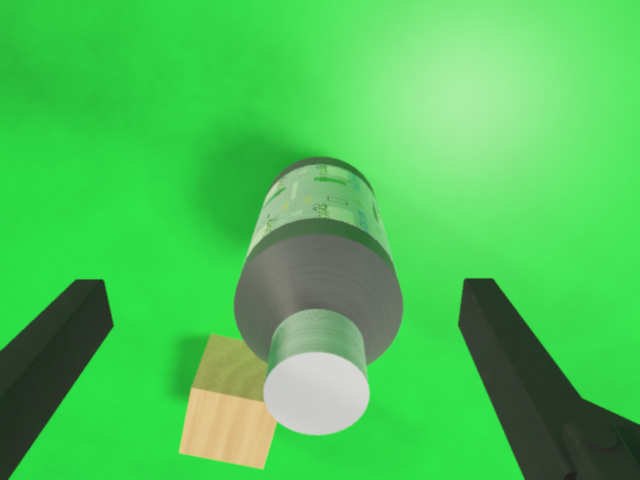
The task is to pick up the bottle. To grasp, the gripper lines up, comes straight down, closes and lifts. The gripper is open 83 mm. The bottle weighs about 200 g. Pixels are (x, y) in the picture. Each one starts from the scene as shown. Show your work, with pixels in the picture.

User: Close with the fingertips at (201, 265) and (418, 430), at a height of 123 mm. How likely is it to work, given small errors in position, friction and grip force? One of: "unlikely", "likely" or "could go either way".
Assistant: Way in: clear.
The fingers overlap it by 12 mm from their tips.
Width at the pads: 27 mm
Once gripped, the pads press on it head-on.
Weight: about 200 g
Center of mass: (319, 260), 4 mm horizontally from the middle of where it's gripped
The pads can hold that.
Answer: likely

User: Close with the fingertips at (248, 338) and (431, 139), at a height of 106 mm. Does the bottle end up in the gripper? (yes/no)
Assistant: Way in: a finger hits the bottle at (263, 349).
Answer: no

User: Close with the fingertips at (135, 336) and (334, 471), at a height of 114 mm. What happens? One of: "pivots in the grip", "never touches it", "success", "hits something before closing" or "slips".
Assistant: Way in: clear.
Between the pads: nothing. They close 14 mm to the side of it.
Answer: never touches it

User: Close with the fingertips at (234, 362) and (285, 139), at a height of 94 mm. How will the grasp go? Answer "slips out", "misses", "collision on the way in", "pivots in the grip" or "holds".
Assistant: Way in: clear.
The fingers overlap it by 15 mm from their tips.
They meet a corner or a slope.
That's too steep for friction to hold.
Answer: slips out

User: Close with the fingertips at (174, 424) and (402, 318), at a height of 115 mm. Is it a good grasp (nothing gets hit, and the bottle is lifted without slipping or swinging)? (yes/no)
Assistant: Way in: clear.
The fingers overlap it by 20 mm from their tips.
Width at the pads: 29 mm
Once gripped, the pads press on it head-on.
Weight: about 200 g
Center of mass: (319, 260), 3 mm horizontally from the middle of where it's gripped
The pads can hold that.
Answer: yes
